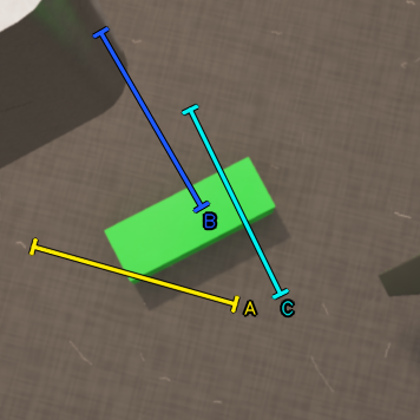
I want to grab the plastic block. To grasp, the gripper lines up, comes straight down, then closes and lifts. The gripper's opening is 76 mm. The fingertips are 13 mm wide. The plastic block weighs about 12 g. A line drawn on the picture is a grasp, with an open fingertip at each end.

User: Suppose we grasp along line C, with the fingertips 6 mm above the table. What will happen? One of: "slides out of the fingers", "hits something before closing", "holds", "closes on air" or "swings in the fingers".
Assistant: holds
